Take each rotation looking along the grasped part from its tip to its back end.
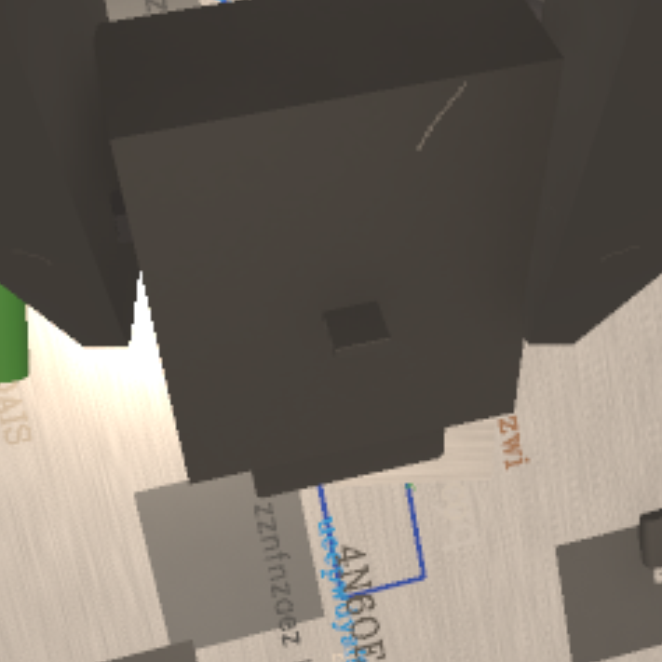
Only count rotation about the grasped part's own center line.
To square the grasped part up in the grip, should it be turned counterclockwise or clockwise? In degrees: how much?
counterclockwise, 14 deg
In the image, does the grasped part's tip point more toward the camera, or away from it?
away
